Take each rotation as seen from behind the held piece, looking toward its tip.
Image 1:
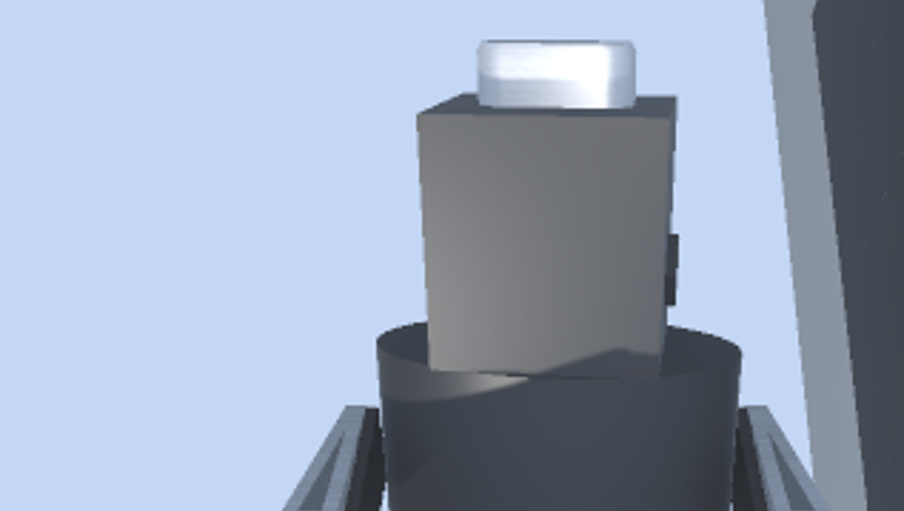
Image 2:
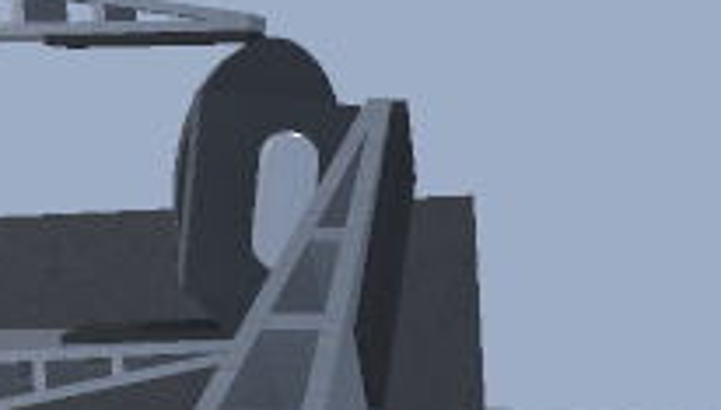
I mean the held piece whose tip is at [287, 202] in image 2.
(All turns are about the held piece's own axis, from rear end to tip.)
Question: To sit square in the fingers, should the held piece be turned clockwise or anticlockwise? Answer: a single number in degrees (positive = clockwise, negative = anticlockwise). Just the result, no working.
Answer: 8
